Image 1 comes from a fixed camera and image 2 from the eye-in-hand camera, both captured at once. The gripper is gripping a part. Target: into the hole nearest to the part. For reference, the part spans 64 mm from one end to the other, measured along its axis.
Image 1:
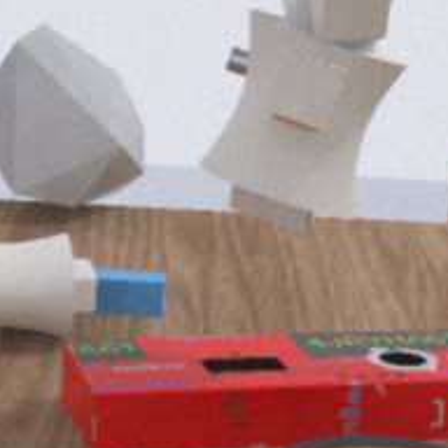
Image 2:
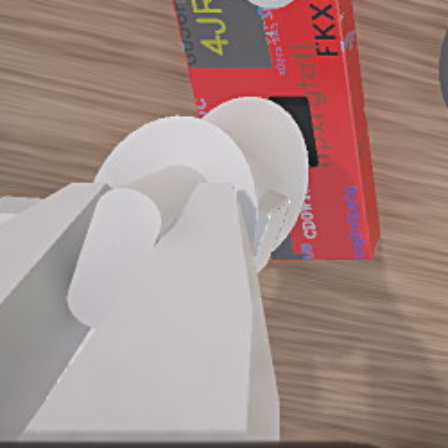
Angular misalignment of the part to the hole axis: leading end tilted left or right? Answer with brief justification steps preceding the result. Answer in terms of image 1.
Leading end at (267, 217)
30 mm back along its center line: (308, 95)
If it were straight, that would be at (276, 90)
The difference has a component of 33.3 px right
At about 4.36 px/mm, that's 33.3 / 4.36 = 7.6 mm
Its rear end leans asin(7.6 / 30) = 15° that way, so its leading end points left
=> Left
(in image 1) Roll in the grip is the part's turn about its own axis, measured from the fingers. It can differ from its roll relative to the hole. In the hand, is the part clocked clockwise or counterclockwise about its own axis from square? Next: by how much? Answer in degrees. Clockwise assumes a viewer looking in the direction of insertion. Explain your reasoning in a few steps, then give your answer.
Across its leading end, its midline runs from (231, 204) to (304, 230)
Square in the fingers, that would run from (231, 207) to (303, 226)
So it's rolled about 25° clockwise
=> Clockwise, 25°
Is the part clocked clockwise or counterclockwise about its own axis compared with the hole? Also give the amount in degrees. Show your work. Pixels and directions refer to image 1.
Across its leading end, its midline runs from (231, 204) to (304, 230)
Matched to the hole, that would run from (231, 207) to (302, 226)
So it's rolled about 25° clockwise
=> Clockwise, 25°
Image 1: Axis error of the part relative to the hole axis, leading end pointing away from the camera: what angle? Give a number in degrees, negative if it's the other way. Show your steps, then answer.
If it were straight, the part would be seen about 77° from end-on
It's seen about 79° from end-on
Its rear end leans 79 - 77 = 2° farther from the camera, so its leading end points closer to the camera
=> -2
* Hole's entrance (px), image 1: (243, 364)
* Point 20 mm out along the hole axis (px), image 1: (248, 283)
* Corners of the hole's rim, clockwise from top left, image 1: (197, 359), (277, 356), (290, 370), (209, 373)
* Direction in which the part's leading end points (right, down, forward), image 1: [-0.33, 0.93, 0.19]
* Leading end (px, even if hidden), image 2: (249, 179)
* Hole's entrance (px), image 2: (293, 132)
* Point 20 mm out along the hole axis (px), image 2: (271, 164)
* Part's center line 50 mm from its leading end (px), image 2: (155, 235)
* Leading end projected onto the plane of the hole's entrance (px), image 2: (291, 119)
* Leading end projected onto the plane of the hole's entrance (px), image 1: (258, 364)
